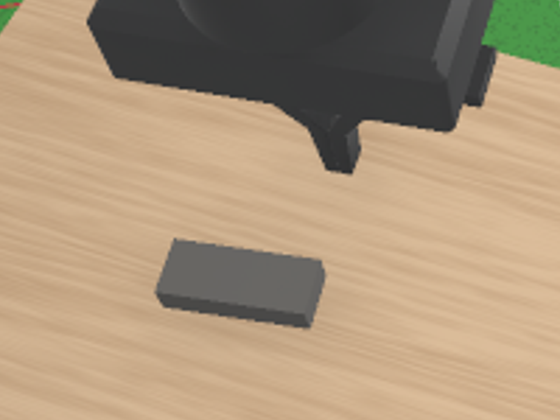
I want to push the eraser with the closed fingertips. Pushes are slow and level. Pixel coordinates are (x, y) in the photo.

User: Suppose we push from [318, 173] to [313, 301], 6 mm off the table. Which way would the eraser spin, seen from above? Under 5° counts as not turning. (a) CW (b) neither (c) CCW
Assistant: a
